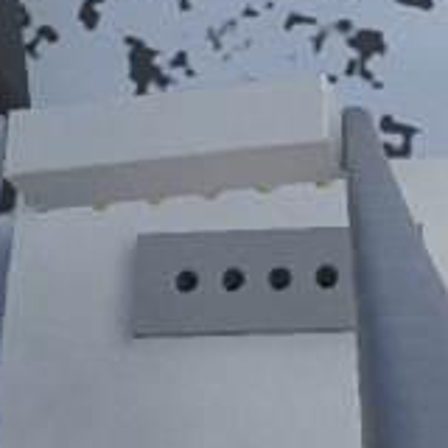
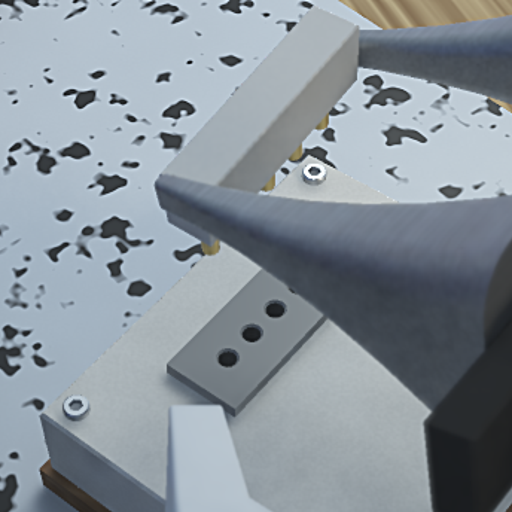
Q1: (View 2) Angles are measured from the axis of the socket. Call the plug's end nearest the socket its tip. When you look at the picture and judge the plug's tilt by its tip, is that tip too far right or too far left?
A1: The tip is too far right.

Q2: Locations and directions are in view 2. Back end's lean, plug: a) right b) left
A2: b

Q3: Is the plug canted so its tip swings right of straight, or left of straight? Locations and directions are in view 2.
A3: Right

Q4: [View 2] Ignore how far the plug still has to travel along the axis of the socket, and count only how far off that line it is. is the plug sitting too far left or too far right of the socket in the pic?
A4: too far left

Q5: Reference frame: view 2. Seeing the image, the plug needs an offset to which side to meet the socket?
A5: The right

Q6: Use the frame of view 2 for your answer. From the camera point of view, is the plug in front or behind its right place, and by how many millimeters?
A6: In front, 5 mm

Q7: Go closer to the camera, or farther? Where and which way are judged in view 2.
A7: Farther.

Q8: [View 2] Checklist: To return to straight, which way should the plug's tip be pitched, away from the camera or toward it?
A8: The tip should be pitched 7° toward the camera.

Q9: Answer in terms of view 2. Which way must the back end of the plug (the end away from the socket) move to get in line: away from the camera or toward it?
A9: Away from the camera
